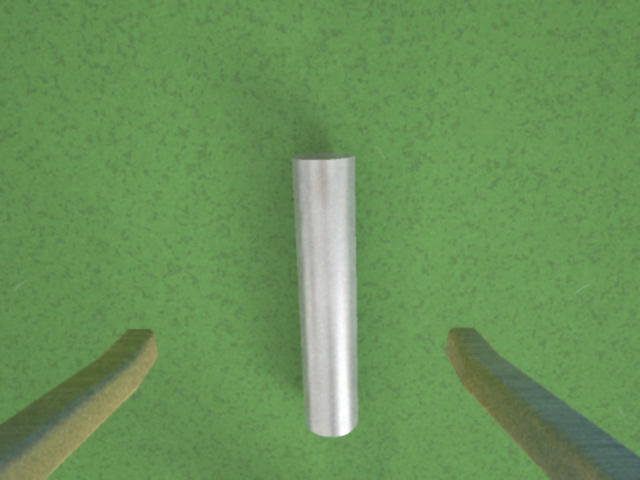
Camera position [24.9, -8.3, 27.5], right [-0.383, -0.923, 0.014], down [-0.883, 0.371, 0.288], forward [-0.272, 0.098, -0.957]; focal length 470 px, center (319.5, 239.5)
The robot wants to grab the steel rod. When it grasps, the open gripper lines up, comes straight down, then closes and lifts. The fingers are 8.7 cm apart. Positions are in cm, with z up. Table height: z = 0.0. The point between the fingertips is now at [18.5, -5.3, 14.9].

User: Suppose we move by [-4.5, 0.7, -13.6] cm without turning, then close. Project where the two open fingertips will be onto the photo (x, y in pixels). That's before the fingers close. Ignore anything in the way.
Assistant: [254, 296] and [398, 296]

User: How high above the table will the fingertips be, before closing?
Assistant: 1.3 cm

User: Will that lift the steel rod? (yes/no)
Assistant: yes

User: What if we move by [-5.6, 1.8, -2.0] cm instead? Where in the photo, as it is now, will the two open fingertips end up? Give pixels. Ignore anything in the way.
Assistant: [202, 456] and [433, 455]

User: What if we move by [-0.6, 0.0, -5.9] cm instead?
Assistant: [207, 286] and [413, 286]

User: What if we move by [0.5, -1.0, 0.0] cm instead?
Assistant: [179, 318] and [474, 316]

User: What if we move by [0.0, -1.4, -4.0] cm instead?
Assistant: [222, 279] and [452, 278]

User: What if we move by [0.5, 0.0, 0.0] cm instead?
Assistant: [148, 330] and [441, 329]

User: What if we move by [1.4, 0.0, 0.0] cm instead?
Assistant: [132, 304] and [431, 303]

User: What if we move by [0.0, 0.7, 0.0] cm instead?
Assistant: [135, 353] and [424, 351]

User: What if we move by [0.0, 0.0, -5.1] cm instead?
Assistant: [196, 280] and [412, 279]
